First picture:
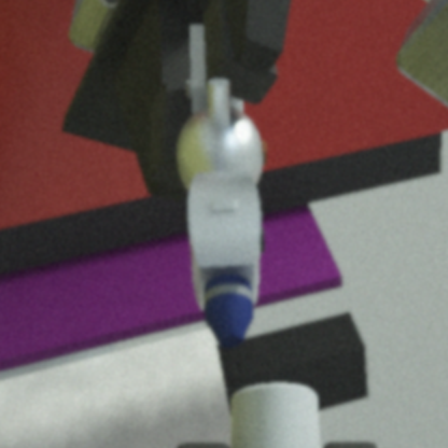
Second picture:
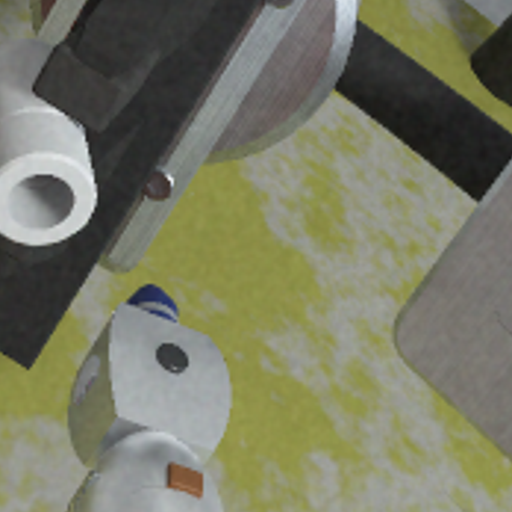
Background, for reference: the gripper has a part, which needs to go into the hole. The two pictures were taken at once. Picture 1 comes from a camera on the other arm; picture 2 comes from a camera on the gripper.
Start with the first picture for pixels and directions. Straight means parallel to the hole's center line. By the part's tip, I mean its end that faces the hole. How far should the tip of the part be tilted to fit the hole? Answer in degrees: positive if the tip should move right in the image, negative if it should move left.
-3°
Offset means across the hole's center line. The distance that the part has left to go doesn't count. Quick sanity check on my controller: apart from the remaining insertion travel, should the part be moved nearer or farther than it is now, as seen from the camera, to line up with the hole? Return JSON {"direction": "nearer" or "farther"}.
{"direction": "farther"}
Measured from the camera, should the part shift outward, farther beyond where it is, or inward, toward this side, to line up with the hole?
Outward
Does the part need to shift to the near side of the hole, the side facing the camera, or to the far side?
far
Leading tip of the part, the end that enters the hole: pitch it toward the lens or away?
Away
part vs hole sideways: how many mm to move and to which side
4.9 mm, right
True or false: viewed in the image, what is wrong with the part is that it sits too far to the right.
False
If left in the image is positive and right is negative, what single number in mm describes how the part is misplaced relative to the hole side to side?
+4.9 mm
